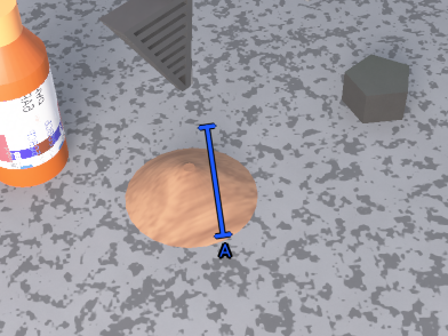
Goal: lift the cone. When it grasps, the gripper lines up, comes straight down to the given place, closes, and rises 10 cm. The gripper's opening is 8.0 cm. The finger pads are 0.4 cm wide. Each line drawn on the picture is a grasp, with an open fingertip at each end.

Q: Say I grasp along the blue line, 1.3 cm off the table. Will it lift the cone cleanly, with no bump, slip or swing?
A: No
